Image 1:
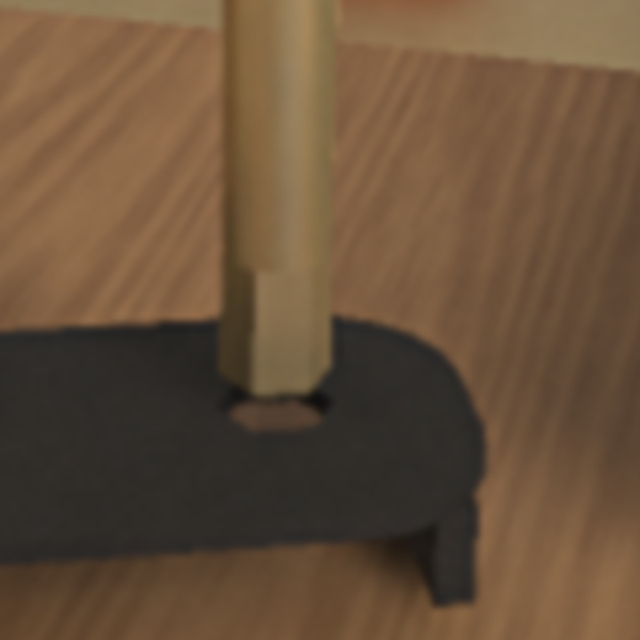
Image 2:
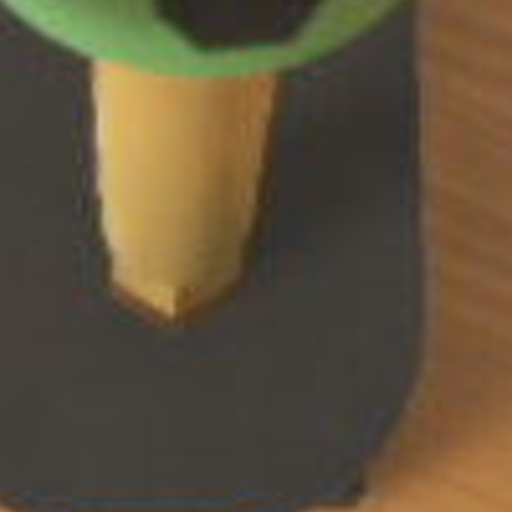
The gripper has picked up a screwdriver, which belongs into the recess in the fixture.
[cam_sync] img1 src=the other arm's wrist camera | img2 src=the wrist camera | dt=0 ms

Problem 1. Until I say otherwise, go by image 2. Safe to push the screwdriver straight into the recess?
Yes. It's lined up and straight, so push it straight in.
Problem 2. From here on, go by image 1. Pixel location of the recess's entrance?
[275, 403]
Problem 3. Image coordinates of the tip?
[274, 376]
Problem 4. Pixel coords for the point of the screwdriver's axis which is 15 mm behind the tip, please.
[277, 184]
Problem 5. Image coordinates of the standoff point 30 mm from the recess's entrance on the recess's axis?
[282, 13]
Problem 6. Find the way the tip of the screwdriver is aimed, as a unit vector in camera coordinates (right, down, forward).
[-0.02, 0.96, 0.29]
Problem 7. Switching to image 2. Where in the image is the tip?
[174, 245]
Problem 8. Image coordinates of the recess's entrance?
[174, 254]
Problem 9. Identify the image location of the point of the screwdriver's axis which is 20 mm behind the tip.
[178, 166]
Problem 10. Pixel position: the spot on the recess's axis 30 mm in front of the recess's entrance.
[180, 134]
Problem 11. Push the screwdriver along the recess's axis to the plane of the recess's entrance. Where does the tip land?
[174, 252]
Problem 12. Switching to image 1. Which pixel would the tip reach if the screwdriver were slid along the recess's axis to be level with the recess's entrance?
[274, 404]
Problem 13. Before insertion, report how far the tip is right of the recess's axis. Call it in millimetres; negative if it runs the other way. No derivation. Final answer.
-0.1
